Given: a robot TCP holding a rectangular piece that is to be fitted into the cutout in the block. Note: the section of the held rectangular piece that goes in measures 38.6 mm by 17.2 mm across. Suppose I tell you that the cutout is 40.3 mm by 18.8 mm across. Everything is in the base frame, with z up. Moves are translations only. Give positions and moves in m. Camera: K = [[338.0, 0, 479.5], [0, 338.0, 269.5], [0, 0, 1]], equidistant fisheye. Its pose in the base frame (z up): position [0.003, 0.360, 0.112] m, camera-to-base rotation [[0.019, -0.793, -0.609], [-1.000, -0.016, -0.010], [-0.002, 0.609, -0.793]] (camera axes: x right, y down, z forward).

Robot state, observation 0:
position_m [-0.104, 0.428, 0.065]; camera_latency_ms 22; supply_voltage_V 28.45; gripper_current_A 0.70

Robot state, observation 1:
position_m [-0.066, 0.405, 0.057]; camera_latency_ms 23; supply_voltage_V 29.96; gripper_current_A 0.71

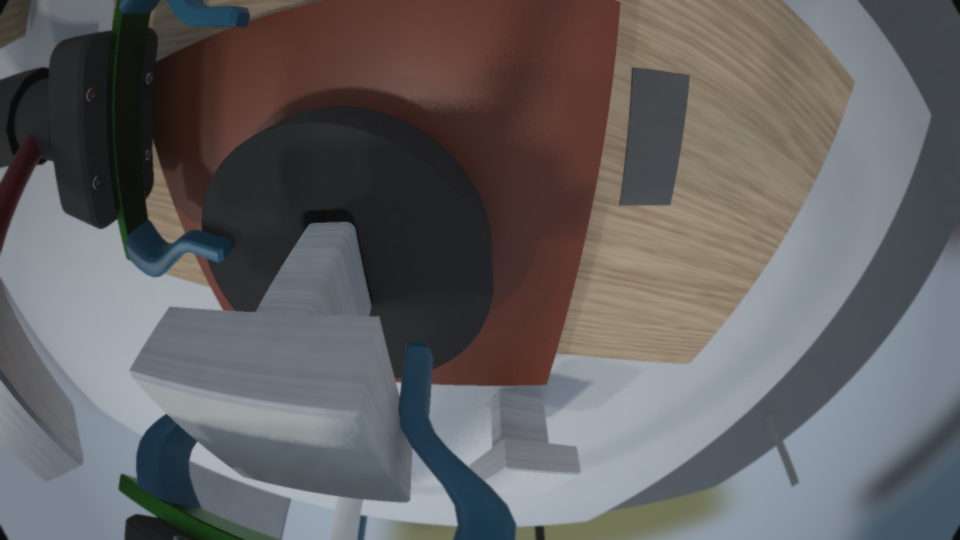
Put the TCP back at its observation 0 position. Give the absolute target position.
[-0.104, 0.428, 0.065]

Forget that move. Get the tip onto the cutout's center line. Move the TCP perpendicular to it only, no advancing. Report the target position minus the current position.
[0.002, 0.001, 0.000]
